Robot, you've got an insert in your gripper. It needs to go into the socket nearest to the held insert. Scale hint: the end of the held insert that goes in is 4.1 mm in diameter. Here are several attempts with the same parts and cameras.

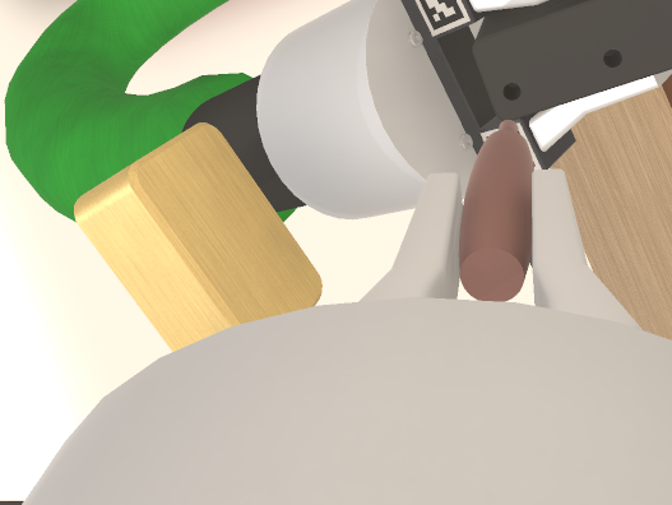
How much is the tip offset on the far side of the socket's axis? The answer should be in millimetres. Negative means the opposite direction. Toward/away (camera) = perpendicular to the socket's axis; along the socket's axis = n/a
1.7
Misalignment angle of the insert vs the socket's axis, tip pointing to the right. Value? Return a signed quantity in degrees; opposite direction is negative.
0

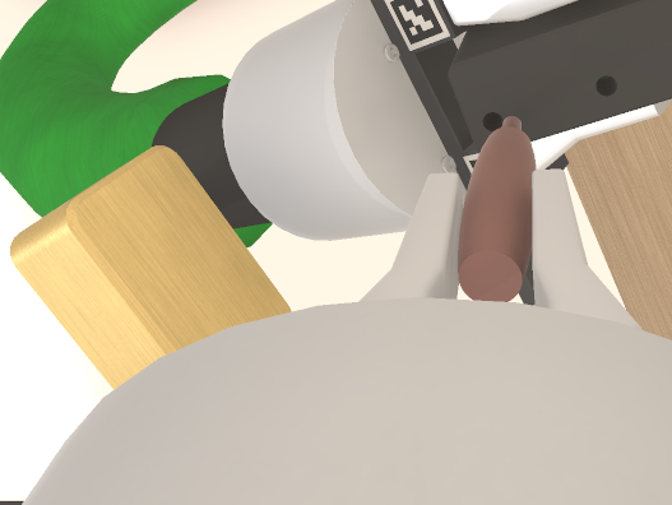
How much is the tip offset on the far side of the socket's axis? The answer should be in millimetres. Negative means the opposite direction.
-0.8
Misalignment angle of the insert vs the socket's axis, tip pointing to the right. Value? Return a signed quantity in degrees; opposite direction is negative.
0

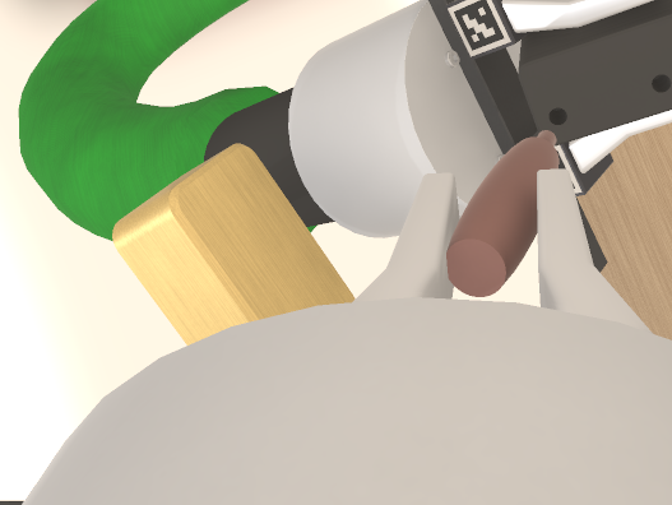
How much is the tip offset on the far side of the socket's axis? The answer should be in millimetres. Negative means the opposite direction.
-1.8
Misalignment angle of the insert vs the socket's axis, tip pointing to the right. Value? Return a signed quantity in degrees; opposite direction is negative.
11
